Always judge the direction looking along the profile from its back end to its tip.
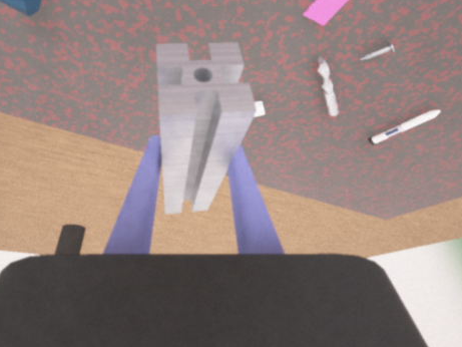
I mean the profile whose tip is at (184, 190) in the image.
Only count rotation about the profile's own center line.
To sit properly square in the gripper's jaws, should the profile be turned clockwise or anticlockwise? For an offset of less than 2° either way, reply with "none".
Clockwise

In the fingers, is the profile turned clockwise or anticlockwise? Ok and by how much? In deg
6° anticlockwise

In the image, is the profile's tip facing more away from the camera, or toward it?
Away
